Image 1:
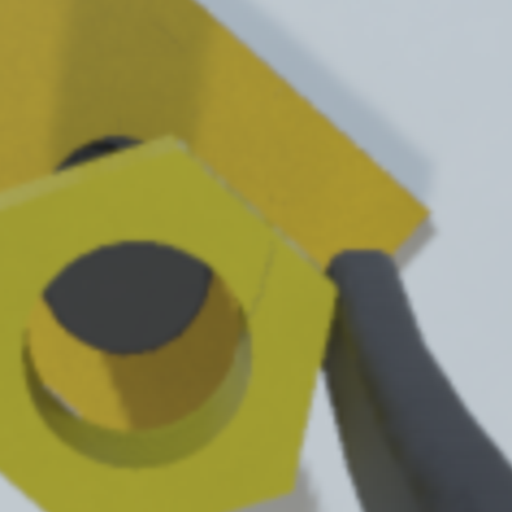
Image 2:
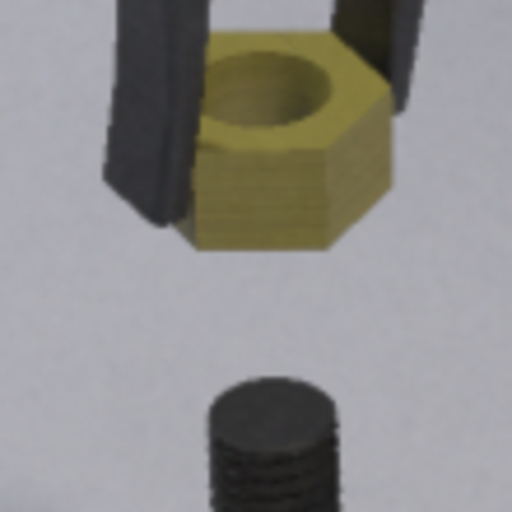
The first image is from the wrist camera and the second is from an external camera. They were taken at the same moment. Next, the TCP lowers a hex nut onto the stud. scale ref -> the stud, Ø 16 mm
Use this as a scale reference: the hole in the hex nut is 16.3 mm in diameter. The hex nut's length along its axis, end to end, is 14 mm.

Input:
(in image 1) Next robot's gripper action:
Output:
It's lined up and straight, so guide it straight on.
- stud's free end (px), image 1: (125, 270)
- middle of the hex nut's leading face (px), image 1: (133, 325)
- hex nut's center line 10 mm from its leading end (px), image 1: (136, 347)
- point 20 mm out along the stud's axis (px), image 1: (130, 303)
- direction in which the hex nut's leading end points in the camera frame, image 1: [0.00, -0.14, 0.99]
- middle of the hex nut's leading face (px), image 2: (264, 190)
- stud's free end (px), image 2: (272, 411)
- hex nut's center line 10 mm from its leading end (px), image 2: (261, 116)
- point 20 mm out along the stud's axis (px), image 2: (267, 270)
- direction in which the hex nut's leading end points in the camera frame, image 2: [0.01, 0.79, 0.62]
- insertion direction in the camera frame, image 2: [0.01, 0.79, 0.62]
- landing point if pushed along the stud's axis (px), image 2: (272, 412)
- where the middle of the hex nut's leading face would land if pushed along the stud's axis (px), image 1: (125, 271)
